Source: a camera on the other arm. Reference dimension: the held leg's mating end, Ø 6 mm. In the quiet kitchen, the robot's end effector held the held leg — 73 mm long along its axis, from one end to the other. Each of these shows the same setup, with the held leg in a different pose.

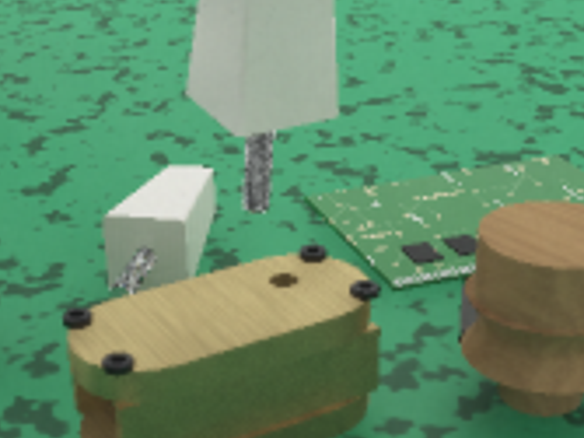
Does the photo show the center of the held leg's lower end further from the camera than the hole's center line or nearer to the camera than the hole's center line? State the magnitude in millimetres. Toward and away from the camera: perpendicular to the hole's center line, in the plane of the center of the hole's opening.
4.6 mm nearer
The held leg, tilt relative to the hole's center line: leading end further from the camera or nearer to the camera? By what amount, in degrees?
6° further

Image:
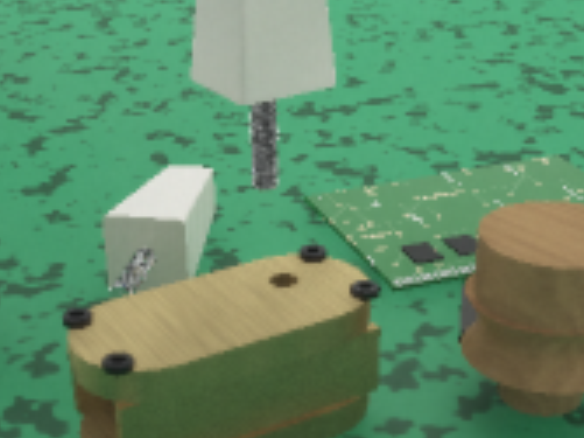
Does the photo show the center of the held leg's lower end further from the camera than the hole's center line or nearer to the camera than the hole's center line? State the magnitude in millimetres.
7.7 mm further
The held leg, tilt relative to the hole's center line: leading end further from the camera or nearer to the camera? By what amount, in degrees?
0°

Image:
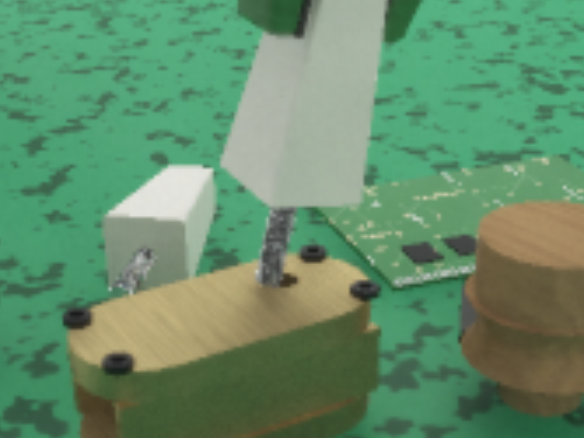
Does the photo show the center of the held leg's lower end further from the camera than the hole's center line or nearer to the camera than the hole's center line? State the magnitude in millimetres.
2.0 mm nearer
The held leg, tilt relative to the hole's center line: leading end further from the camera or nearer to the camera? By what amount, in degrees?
2° nearer

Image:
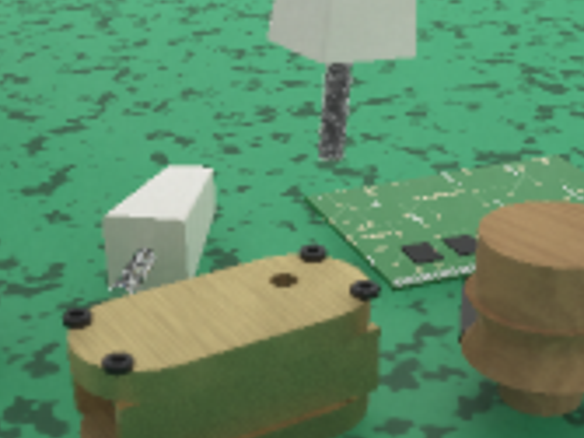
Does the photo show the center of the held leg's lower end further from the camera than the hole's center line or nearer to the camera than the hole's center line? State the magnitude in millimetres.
5.9 mm further
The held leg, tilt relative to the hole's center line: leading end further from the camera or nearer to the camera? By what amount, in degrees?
3° nearer

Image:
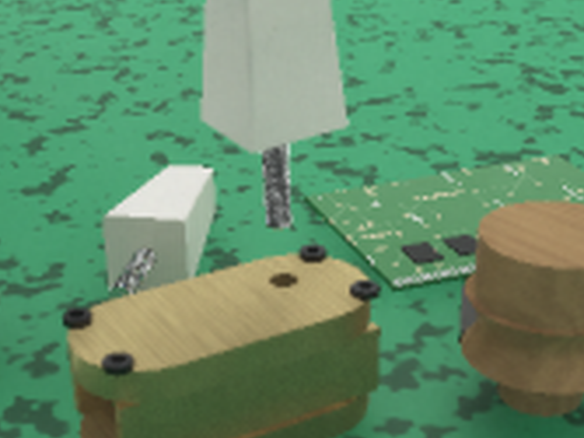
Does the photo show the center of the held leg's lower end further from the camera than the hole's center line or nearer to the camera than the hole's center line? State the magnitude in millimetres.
1.4 mm further
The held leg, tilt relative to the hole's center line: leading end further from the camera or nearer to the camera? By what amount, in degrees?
2° further

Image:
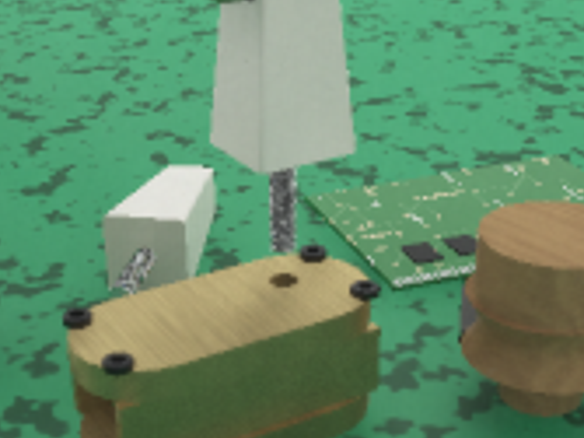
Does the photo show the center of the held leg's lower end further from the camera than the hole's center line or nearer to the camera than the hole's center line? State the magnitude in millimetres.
0.0 mm
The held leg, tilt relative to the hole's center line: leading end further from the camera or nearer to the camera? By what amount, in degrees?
0°

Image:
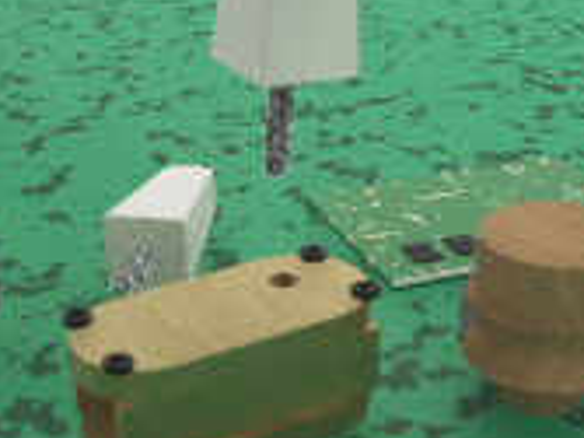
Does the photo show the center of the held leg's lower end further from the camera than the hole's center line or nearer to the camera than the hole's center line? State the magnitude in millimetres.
3.0 mm further
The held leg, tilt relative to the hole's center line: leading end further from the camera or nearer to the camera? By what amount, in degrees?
0°

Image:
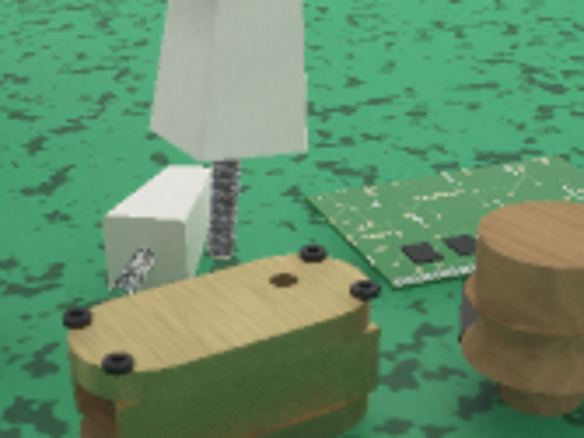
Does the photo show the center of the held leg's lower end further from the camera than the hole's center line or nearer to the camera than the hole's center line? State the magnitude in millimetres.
21.8 mm nearer
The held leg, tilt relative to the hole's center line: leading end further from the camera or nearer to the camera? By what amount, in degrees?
4° nearer
